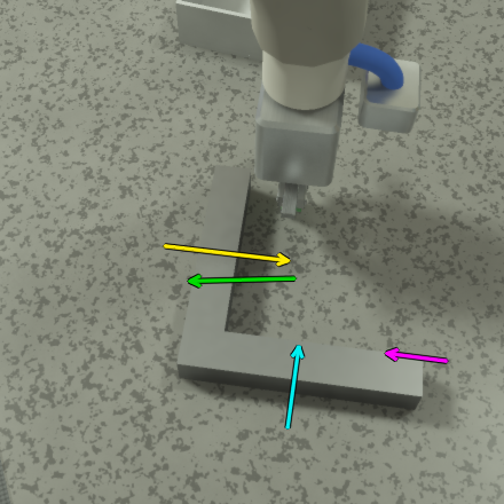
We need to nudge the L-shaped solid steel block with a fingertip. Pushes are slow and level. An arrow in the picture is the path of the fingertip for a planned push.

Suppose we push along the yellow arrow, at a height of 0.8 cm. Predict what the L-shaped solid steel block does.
It slides, and turns clockwise by about 25° (seen from above).
